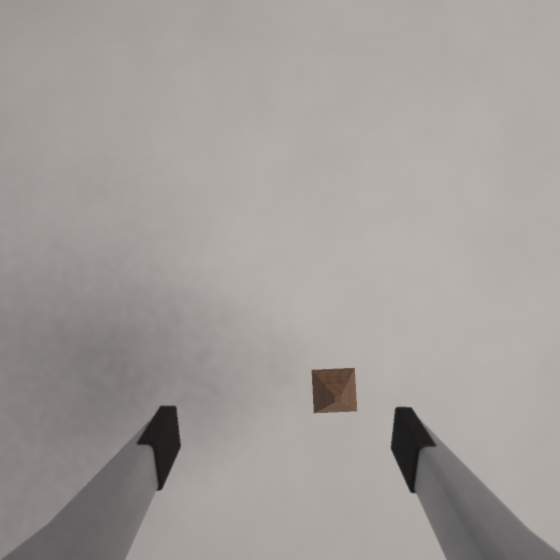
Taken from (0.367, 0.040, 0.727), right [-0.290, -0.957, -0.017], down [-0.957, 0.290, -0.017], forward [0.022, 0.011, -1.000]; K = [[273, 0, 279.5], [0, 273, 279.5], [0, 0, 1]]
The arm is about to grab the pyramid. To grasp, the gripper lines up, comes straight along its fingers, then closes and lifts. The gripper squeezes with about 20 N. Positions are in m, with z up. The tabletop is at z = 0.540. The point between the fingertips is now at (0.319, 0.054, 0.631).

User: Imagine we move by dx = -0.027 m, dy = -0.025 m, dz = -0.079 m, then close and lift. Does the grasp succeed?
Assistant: No
